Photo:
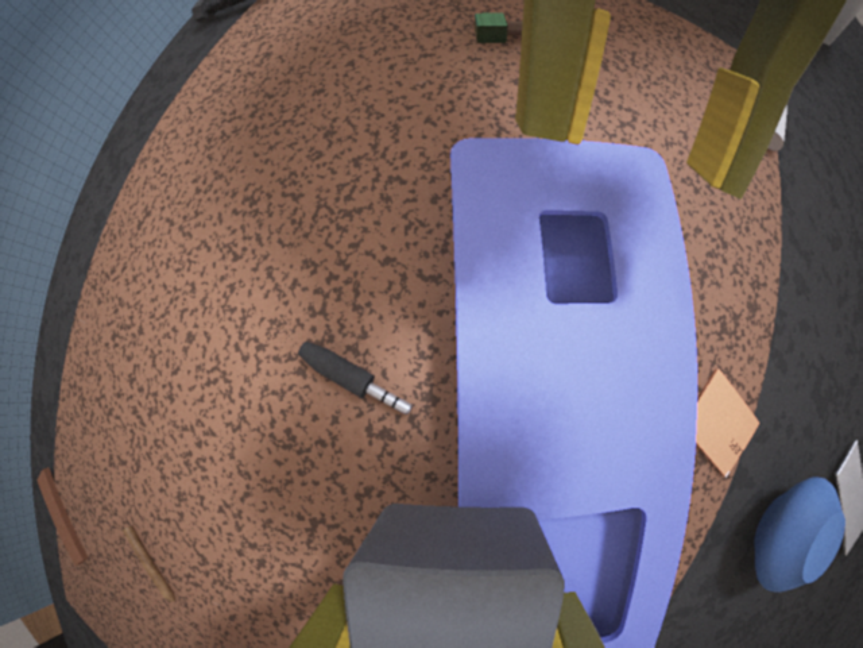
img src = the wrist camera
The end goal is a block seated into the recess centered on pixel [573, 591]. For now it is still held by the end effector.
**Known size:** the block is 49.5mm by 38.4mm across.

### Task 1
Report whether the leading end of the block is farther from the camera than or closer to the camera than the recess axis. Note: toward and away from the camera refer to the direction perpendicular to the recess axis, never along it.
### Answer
Closer
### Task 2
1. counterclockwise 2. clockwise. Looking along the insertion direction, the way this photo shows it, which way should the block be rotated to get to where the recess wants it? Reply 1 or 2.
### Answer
1
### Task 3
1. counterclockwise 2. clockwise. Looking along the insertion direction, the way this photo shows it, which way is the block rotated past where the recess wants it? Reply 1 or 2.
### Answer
2
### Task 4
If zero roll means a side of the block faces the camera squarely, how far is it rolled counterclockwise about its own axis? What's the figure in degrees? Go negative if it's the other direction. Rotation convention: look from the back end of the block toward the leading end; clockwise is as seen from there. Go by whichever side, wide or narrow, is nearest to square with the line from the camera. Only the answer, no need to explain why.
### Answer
1.1
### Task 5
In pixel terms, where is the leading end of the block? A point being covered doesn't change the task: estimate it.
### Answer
(455, 587)
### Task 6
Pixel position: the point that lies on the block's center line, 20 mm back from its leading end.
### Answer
(451, 635)
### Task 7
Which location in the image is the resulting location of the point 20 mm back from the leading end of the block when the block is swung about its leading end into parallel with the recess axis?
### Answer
(452, 635)
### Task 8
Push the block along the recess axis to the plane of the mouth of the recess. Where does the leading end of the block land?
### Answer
(455, 581)
